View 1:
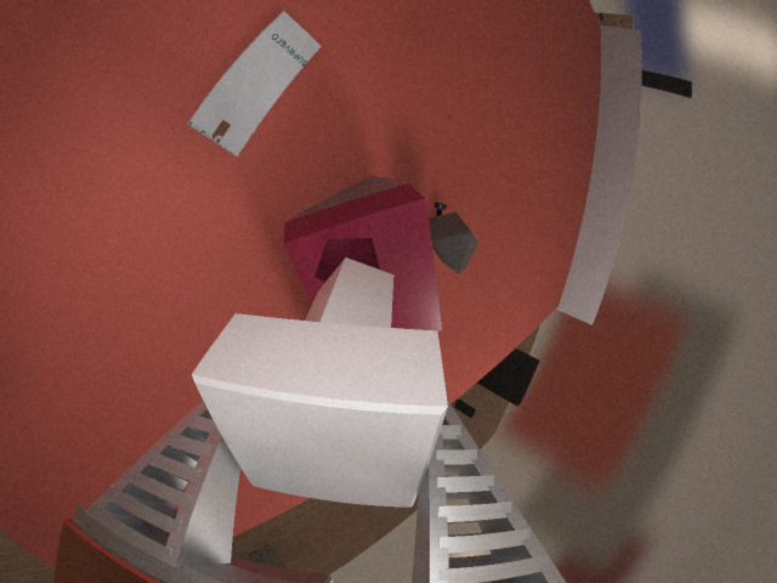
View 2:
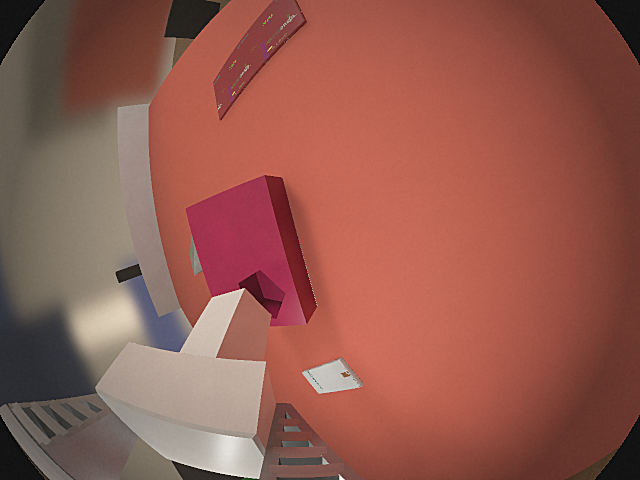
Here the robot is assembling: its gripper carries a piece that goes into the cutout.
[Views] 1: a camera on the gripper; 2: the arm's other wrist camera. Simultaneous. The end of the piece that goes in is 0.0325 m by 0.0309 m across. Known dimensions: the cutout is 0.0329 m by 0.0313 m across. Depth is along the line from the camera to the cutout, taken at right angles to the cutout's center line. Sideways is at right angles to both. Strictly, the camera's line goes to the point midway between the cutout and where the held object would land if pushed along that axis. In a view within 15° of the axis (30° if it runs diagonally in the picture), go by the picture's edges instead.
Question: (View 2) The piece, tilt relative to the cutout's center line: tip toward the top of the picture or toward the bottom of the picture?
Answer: up
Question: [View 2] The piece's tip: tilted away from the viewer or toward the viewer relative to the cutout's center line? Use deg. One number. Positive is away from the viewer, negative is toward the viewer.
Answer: 10
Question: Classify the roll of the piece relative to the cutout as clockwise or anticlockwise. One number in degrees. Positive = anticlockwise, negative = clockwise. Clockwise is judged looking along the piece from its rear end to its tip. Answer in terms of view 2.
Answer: -16
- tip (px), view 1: [358, 294]
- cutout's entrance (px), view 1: [348, 265]
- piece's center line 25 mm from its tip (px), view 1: [349, 331]
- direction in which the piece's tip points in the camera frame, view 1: [0.05, -0.49, 0.87]
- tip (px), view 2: [239, 314]
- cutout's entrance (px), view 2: [260, 296]
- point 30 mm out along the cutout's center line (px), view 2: [233, 319]
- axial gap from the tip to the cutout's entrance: 23.9 mm
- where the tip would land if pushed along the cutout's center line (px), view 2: [260, 296]
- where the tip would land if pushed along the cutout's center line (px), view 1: [348, 264]
